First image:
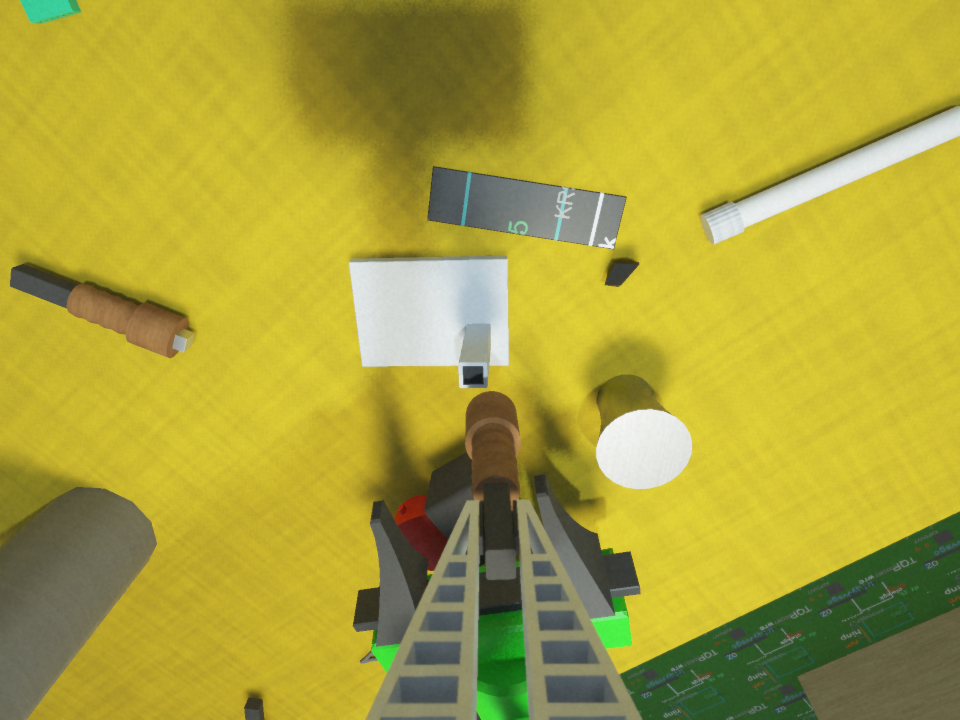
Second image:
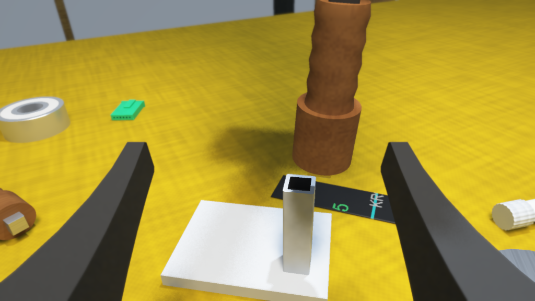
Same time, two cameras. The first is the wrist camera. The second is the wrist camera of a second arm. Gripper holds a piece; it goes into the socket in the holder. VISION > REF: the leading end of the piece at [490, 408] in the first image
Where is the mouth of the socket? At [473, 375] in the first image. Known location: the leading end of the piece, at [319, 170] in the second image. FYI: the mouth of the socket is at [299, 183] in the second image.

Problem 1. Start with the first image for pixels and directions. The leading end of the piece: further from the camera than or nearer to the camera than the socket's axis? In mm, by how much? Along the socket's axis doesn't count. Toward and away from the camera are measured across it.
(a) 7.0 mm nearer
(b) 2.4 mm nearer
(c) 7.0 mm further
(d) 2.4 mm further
c
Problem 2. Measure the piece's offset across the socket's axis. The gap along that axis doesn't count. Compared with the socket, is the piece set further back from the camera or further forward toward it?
Further back
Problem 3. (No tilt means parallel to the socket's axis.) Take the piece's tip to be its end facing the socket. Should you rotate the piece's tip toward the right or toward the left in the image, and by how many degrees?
Toward the right, 4°
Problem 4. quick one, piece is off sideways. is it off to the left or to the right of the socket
to the right
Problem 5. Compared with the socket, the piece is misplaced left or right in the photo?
Right
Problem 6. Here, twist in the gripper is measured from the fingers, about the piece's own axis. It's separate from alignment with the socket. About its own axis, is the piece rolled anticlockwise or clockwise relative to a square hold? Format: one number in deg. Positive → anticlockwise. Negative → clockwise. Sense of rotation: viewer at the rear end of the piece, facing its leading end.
0
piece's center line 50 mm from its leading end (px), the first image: [496, 493]
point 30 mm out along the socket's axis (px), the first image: [467, 414]
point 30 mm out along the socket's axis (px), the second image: [302, 107]
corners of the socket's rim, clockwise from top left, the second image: [290, 176], [311, 178], [309, 191], [287, 189]
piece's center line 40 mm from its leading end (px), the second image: [337, 46]
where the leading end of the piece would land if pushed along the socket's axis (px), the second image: [317, 199]
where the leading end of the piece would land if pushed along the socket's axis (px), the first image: [491, 393]
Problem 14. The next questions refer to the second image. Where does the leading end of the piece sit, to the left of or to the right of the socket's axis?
right
